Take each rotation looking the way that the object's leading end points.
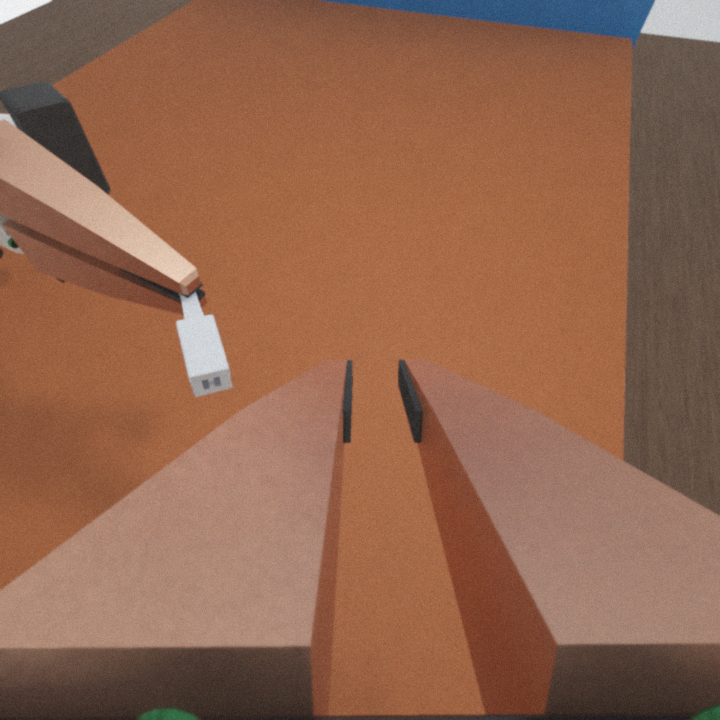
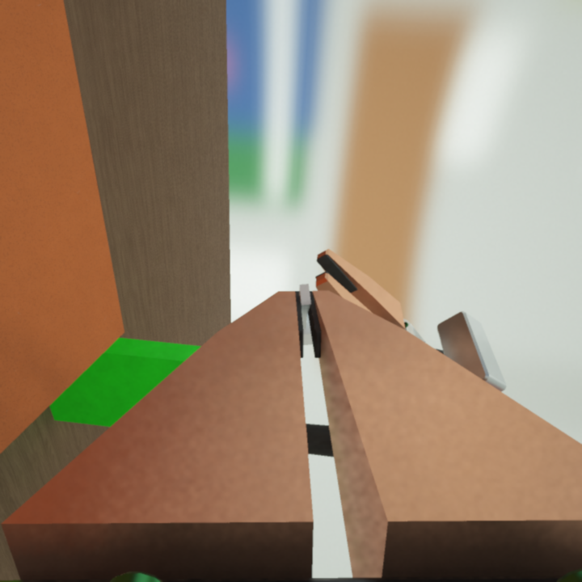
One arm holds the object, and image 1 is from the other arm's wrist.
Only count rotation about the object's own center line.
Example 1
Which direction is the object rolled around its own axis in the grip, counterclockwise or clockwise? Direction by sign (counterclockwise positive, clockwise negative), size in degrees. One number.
5
